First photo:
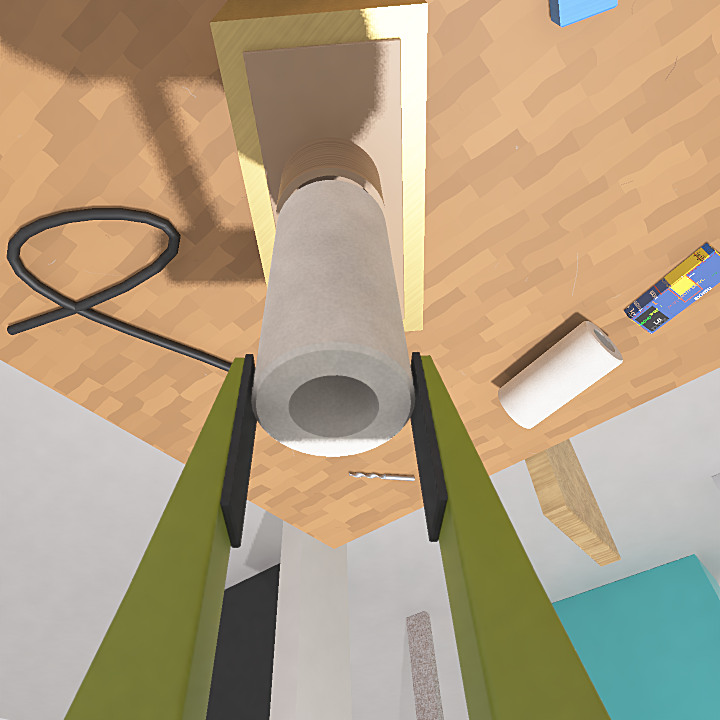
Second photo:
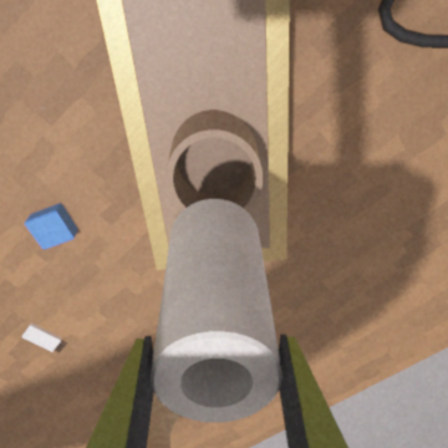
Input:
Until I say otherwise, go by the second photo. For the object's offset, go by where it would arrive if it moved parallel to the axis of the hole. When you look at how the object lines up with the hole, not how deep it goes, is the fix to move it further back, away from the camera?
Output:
No
